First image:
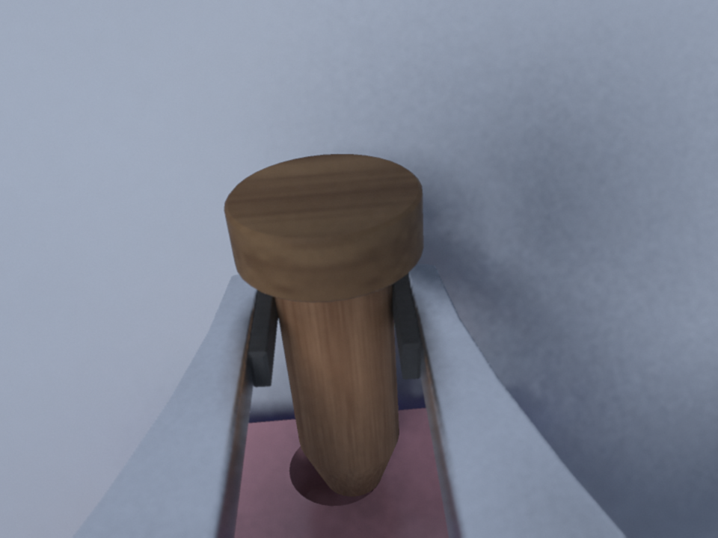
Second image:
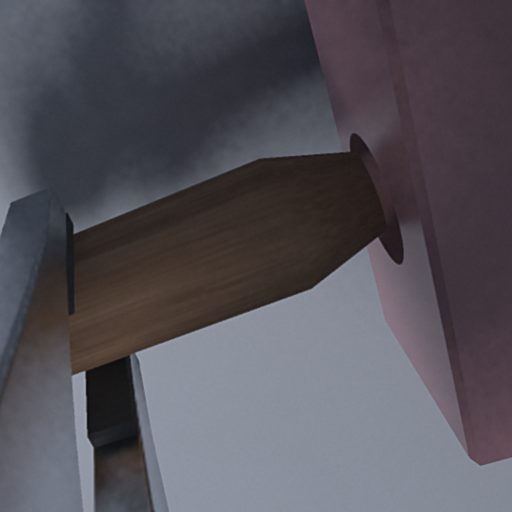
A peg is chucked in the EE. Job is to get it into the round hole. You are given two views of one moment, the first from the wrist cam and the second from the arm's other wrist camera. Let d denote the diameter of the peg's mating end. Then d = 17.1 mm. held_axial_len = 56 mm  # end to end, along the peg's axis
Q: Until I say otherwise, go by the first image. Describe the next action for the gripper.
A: Shift the peg 0.30 cm to the left and 0.27 cm further from the camera. Then slide it straight in.
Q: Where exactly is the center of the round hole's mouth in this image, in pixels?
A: [336, 466]
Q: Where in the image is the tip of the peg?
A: [353, 472]
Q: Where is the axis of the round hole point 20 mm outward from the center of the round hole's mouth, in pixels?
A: [330, 384]
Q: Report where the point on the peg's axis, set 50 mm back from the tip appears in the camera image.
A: [326, 227]
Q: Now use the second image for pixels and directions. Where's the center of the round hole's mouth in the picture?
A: [375, 199]
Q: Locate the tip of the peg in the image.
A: [368, 191]
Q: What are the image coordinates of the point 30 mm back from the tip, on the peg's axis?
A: [136, 280]
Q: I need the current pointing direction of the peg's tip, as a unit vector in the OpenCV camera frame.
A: [0.91, -0.36, -0.21]
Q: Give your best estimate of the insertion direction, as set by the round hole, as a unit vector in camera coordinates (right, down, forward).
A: [0.92, -0.33, -0.19]
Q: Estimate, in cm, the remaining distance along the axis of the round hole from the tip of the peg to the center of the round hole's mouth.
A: 0.12 cm
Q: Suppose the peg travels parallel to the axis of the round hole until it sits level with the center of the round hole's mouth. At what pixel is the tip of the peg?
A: [378, 188]
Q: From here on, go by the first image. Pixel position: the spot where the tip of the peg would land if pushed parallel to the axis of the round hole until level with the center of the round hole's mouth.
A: [353, 477]
